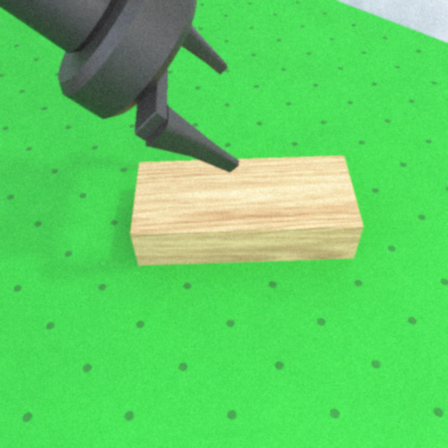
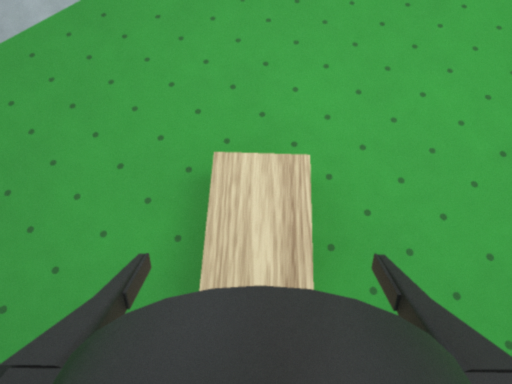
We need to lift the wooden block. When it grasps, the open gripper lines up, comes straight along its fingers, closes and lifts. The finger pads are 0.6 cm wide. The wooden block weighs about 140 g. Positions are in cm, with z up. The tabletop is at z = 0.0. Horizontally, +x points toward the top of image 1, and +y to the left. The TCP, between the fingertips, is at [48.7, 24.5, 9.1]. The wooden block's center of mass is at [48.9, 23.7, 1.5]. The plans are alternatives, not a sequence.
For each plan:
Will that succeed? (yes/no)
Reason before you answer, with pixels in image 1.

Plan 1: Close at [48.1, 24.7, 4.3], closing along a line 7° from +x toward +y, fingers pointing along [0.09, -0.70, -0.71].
Open fingertips: [218, 144] and [235, 238]
Their height above the table: 4.3 cm
Way in: clear.
Between the pads: nothing. They close 1.4 cm short of it.
Answer: no

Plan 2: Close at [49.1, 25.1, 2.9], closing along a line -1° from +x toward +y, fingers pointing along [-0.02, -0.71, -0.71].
Open fingertips: [218, 241] and [222, 150]
Their height above the table: 2.9 cm
Way in: clear.
The fingers overlap it by 0.5 cm from their tips.
Width at the pads: 5.9 cm
Once gripped, the pads press on it head-on.
Weight: about 140 g
Center of mass: [243, 209]
The pads can hold that.
Answer: yes

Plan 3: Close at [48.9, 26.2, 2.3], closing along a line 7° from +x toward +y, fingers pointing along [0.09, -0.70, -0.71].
Open fingertips: [198, 159] and [210, 250]
Their height above the table: 2.3 cm
Way in: clear.
The fingers overlap it by 1.3 cm from their tips.
Width at the pads: 6.1 cm
Once gripped, the pads press on it about 5° from head-on.
Weight: about 140 g
Center of mass: [243, 209]
The pads can hold that.
Answer: yes

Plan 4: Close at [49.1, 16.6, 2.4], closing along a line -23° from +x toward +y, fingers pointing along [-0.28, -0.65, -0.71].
Open fingertips: [343, 240] and [372, 156]
Their height above the table: 2.4 cm
Way in: clear.
The fingers overlap it by 1.1 cm from their tips.
They meet a corner or a slope.
That's too steep for friction to hold.
Answer: no

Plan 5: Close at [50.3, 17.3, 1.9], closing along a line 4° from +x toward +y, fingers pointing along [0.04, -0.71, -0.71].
Open fingertips: [330, 147] and [357, 232]
Their height above the table: 1.9 cm
Way in: a finger hits the wooden block at [335, 223].
Answer: no

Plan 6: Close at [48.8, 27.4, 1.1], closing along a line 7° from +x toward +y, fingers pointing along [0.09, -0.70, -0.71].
Open fingertips: [181, 173] and [190, 263]
Their height above the table: 1.1 cm
Way in: clear.
The fingers overlap it by 3.1 cm from their tips.
Width at the pads: 6.1 cm
Once gripped, the pads press on it about 5° from head-on.
Weight: about 140 g
Center of mass: [243, 209]
The pads can hold that.
Answer: yes
